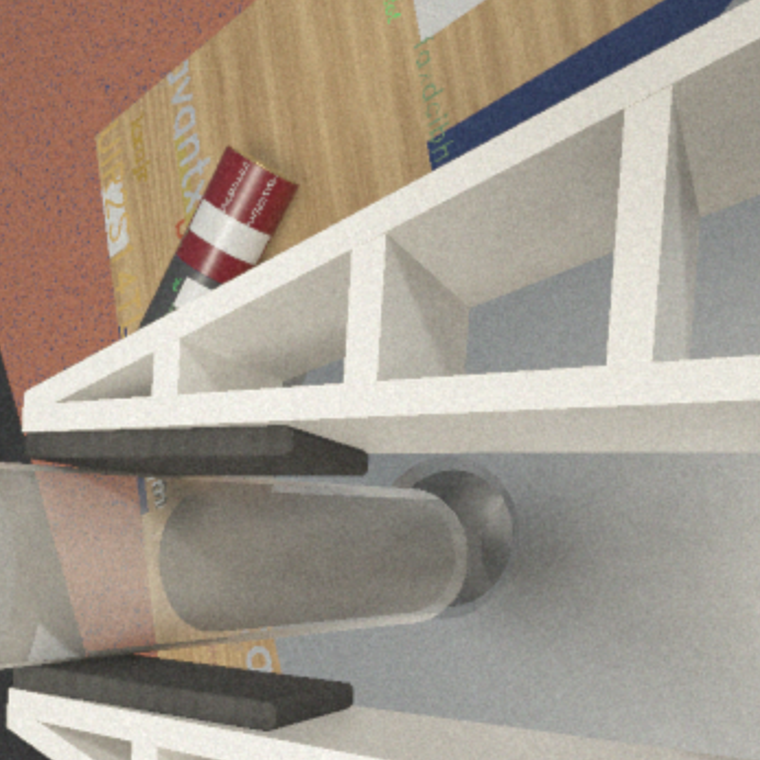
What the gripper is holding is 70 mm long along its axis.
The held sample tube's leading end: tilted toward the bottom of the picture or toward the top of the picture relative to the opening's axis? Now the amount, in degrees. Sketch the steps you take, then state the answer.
Leading end at (410, 555)
50 mm back along its center line: (133, 562)
If it were straight, that would be at (135, 537)
The difference has a component of 25.3 px toward the bottom of the picture
At about 10.08 px/mm, that's 25.3 / 10.08 = 2.5 mm
Its rear end leans asin(2.5 / 50) = 3° that way, so its leading end points toward the top of the picture
Answer: 3° up

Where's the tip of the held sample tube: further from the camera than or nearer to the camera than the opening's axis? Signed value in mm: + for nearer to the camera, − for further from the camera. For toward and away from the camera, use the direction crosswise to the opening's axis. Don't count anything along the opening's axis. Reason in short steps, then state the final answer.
Leading end at (410, 555), opening at (440, 537)
Gap along the axis ≈ 14.5 mm
Pushed straight in, it lands at (464, 559)
Its miss has a component of 26.0 px nearer to the camera
Scale that way ≈ 6.19 px/mm
Offset = 26.0 / 6.19 = 4.2 mm
Answer: +4.2

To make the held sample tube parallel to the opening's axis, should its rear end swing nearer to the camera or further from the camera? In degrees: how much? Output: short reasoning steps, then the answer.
If it were straight, the held sample tube would be seen about 32° from end-on
It's seen about 32° from end-on
Its rear end leans 32 - 32 = 0°
Answer: 0°
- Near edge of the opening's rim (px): (506, 542)
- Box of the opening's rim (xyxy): [381, 469, 506, 606]
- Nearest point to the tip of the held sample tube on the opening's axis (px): (385, 532)
